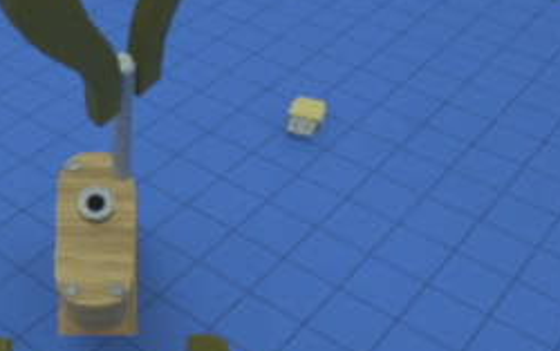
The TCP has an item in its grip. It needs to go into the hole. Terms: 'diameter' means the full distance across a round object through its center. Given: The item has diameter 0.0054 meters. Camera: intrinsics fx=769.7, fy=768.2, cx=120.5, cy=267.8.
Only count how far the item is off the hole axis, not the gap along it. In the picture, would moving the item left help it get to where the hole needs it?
Yes

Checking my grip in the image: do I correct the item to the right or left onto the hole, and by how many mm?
Left, 8.5 mm

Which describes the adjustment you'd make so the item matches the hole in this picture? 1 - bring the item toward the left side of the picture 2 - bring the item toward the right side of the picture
1

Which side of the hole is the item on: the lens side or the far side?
the far side
